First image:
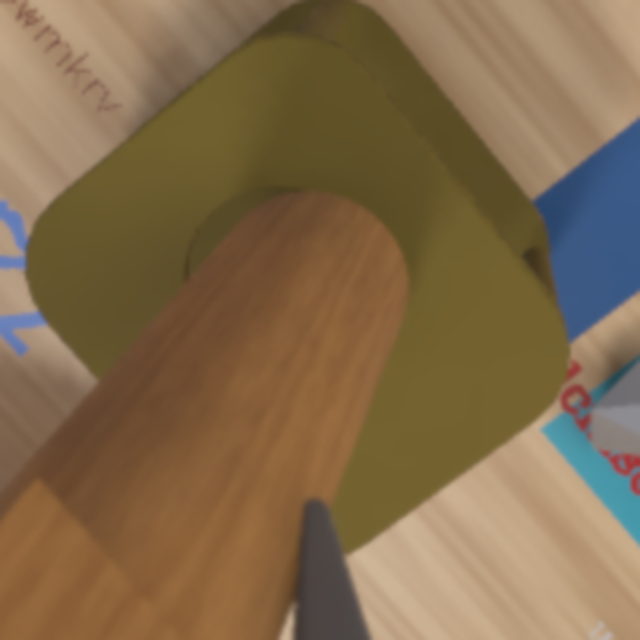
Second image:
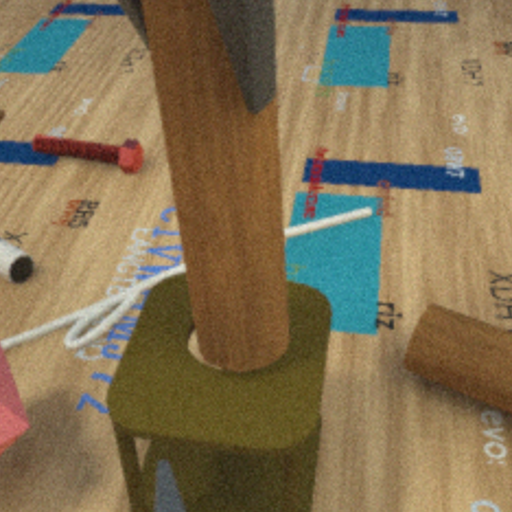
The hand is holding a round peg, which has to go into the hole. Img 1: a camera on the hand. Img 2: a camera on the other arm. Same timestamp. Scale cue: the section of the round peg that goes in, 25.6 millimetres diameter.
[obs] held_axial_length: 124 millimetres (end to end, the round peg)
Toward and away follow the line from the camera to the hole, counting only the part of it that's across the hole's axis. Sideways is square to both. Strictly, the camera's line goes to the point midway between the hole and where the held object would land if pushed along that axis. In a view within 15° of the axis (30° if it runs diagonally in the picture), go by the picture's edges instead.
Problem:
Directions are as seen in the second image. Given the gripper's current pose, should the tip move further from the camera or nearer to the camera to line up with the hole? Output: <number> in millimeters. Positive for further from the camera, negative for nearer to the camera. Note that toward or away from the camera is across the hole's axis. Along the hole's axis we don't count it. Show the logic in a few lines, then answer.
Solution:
The second image: tip at x=243, y=339, hole at x=232, y=336
The first image: tip at x=313, y=284, hole at x=280, y=280
Let g be the gap along the axis, d the offset away from the second image's camera, and s the offset to the right in the second image
s ≈ 3.1 mm
In the second image it looks -0.9 mm out along the axis: 0.72 g + 0.69 d - 0.01 s = -0.9
In the first image it looks 4.2 mm across the axis (right is positive): -0.96 d + 0.27 s = 4.2
Solving: g = 2.2 mm, d = -3.5 mm
Final answer: 3.5
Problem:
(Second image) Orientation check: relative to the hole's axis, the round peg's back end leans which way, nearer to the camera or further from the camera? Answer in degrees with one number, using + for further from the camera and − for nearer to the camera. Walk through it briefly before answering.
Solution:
Tip at x=243, y=339
50 mm back along its center line: x=225, y=178
If it were straight, that would be at x=240, y=182
The difference has a component of 5.6 px further from the camera
At about 2.29 px/mm, that's 5.6 / 2.29 = 2.4 mm
Its back end leans asin(2.4 / 50) = 3° that way, so its tip points nearer to the camera
Final answer: 3
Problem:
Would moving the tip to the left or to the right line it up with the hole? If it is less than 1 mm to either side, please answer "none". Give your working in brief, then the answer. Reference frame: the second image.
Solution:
Tip at x=243, y=339, hole at x=232, y=336
Gap along the axis ≈ 2.2 mm
Pushed straight in, it lands at x=243, y=344
Its miss has a component of 10.9 px to the right
Scale that way ≈ 3.54 px/mm
Offset = 10.9 / 3.54 = 3.1 mm
Final answer: Left
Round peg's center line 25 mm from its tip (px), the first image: x=274, y=348
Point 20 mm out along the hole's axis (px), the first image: x=259, y=326
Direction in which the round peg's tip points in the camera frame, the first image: [0.11, -0.27, 0.96]
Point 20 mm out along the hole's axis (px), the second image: x=230, y=281
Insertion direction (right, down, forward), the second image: [0.05, 0.73, 0.68]
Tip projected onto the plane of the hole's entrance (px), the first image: x=314, y=279
